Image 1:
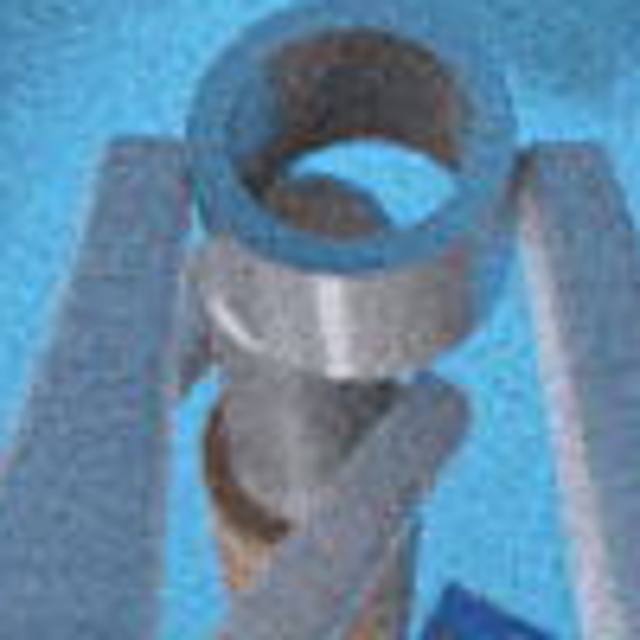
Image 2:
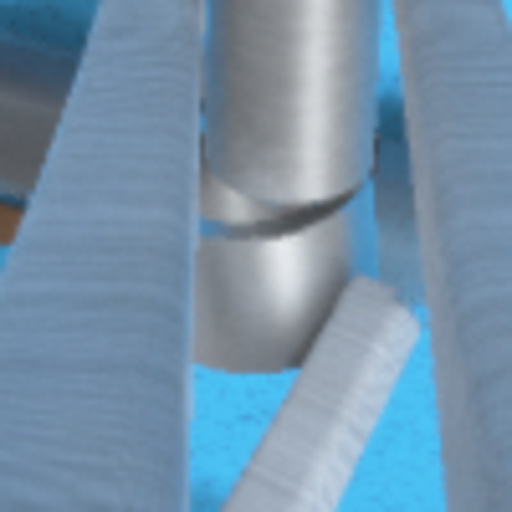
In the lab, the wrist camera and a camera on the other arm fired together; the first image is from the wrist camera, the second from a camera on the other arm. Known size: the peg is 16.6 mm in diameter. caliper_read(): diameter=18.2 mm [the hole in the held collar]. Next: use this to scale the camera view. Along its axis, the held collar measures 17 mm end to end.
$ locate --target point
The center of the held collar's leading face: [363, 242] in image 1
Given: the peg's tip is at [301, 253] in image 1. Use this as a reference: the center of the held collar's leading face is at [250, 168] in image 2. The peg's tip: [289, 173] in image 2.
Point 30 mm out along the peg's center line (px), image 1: [292, 81]
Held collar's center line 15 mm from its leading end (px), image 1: [352, 144]
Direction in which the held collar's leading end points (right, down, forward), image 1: [0.05, 0.53, 0.85]
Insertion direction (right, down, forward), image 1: [-0.01, 0.44, 0.90]
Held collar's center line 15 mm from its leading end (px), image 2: [263, 284]
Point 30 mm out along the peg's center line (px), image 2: [282, 405]
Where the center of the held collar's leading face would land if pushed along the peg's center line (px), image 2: [250, 156]
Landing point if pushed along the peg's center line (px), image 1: [363, 249]
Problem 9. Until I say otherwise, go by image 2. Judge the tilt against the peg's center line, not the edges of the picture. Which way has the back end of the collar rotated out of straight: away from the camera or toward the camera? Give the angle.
Away from the camera, 3°
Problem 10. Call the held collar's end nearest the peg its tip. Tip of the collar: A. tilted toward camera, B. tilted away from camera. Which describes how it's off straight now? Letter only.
A
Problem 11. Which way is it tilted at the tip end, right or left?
left
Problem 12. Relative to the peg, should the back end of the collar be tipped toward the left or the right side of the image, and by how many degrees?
Toward the left side, 6 degrees
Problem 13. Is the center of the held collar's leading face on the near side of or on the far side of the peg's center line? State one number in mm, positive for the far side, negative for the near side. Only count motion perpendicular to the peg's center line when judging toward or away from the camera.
3.0
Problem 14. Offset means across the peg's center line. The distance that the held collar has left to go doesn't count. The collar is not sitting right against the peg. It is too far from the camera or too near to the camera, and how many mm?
Too far from the camera, by 3.0 mm.
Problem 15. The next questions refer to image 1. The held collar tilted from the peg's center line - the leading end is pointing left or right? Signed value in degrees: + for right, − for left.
3
